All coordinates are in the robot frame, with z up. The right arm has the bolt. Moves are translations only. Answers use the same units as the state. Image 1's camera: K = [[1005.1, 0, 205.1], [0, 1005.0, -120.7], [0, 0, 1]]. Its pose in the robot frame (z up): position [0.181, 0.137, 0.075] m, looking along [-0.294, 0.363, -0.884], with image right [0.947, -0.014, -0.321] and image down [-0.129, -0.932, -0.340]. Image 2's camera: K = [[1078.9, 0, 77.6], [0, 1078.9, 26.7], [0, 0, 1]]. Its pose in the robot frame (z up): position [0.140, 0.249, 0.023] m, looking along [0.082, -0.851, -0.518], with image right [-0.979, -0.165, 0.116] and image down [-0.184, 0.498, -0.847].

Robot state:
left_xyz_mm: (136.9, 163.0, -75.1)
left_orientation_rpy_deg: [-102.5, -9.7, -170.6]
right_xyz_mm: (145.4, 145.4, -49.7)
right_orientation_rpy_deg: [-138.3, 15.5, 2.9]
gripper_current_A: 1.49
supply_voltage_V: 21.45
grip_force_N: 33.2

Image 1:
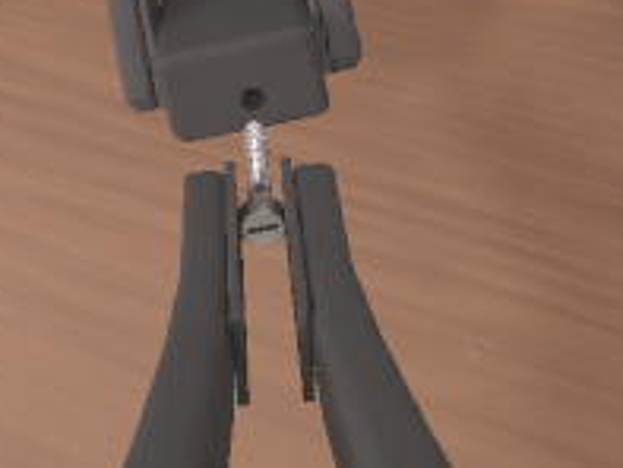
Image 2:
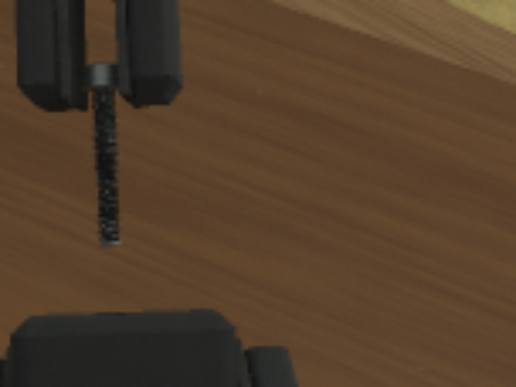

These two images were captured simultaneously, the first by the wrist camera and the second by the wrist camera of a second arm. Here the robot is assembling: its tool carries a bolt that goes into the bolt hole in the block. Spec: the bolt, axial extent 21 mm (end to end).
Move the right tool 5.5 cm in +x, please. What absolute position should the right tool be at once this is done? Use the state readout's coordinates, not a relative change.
(200.4, 145.4, -49.7)

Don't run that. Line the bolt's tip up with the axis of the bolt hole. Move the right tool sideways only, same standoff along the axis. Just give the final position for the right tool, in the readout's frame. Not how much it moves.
(145.4, 145.4, -49.7)
